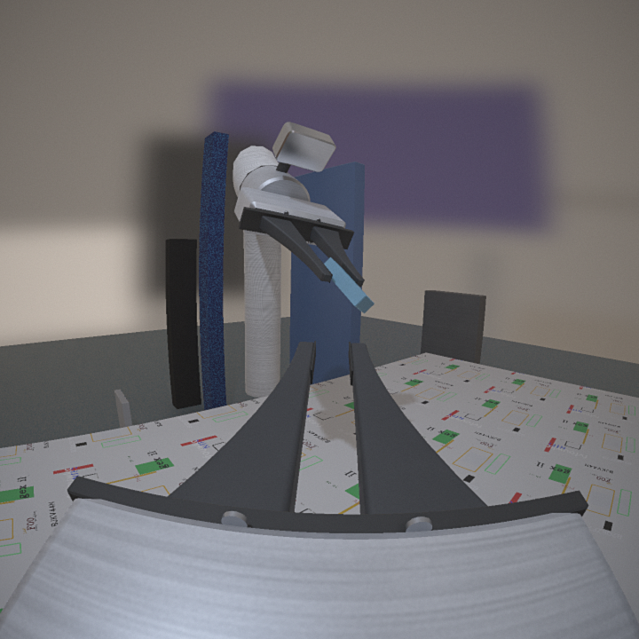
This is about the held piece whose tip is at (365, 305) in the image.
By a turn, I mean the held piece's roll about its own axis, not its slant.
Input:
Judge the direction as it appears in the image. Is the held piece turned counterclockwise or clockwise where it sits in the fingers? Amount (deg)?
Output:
Clockwise, 30 degrees
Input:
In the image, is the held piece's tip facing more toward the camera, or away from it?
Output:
Toward
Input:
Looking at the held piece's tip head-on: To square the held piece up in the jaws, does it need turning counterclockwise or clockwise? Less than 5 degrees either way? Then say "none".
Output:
Counterclockwise
